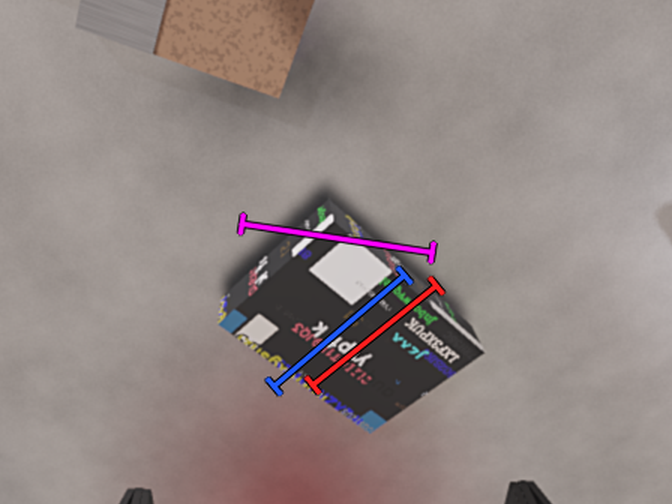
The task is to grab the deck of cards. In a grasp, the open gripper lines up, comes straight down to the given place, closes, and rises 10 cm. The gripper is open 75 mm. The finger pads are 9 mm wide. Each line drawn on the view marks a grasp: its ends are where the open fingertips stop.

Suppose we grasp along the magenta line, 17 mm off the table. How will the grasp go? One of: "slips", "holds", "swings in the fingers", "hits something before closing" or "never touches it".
slips
